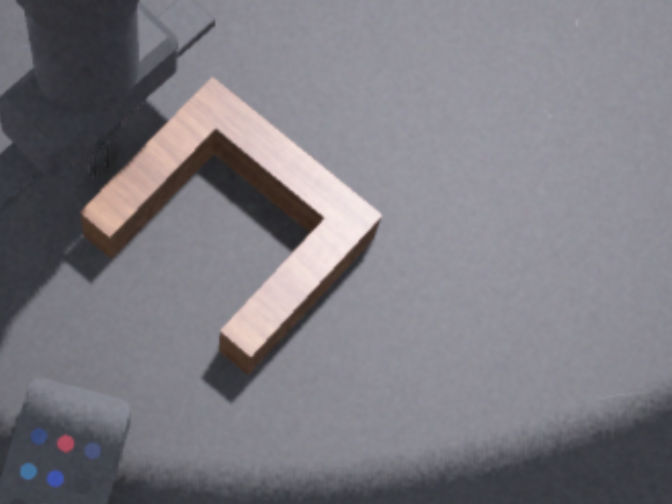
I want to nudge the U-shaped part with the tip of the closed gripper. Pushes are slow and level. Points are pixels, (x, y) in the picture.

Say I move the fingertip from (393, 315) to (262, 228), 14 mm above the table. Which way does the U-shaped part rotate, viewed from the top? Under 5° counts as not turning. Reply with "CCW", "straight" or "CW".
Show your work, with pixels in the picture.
In the picture, it goes mostly left.
The center of mass is at (243, 210).
The push's line passes through the center of mass.
Pushing left, through the center of mass, slides it with almost no turn.
Answer: straight
